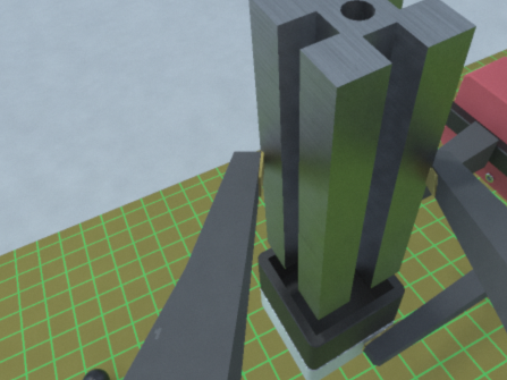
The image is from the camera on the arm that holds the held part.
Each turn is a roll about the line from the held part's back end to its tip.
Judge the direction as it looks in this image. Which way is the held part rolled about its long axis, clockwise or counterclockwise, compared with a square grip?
counterclockwise

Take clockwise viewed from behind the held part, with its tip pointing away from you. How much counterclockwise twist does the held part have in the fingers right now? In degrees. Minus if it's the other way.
31
